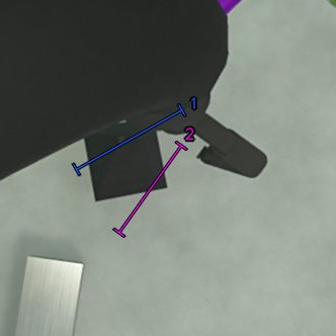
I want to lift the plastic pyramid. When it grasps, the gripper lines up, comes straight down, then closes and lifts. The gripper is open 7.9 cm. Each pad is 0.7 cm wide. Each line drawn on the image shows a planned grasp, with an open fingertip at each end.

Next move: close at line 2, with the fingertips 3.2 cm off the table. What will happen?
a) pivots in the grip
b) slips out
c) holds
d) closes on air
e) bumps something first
b
